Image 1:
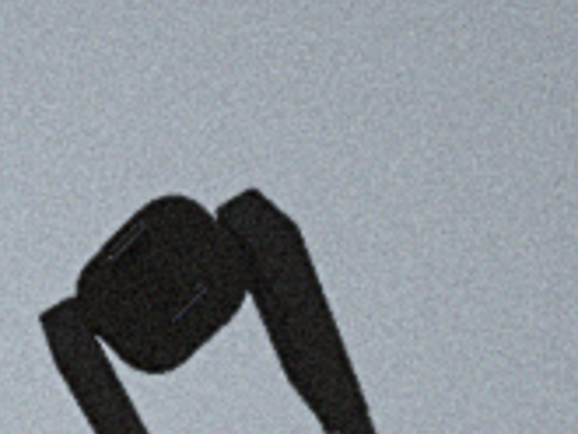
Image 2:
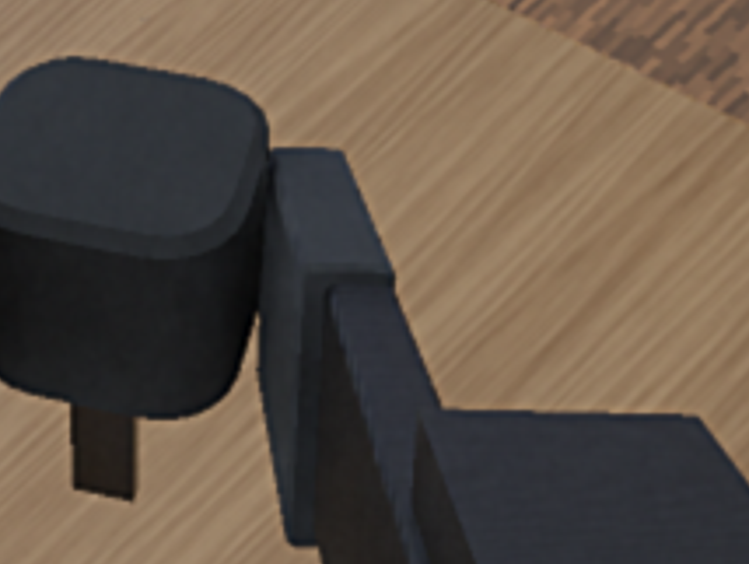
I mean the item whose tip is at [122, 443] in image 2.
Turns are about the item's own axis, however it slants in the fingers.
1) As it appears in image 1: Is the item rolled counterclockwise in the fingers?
yes
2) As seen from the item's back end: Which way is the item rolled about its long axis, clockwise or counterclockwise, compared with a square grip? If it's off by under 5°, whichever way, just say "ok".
clockwise
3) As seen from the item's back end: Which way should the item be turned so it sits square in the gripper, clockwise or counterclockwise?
counterclockwise
